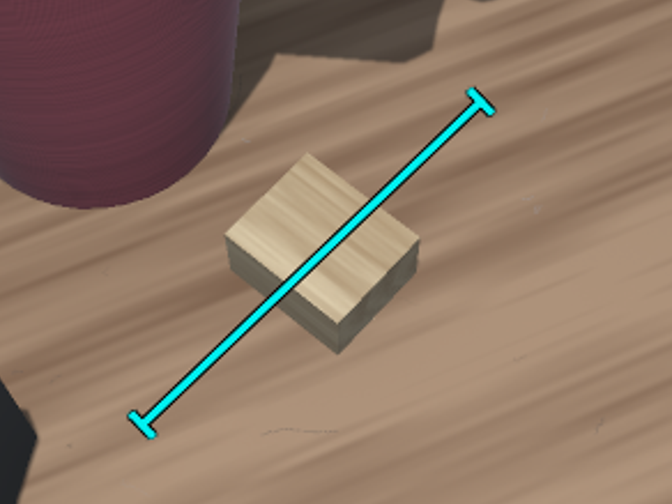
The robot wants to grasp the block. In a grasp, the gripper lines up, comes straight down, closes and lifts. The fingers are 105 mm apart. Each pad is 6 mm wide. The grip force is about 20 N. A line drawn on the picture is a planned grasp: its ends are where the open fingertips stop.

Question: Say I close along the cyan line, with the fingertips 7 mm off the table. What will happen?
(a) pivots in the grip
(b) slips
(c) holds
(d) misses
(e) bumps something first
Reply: c
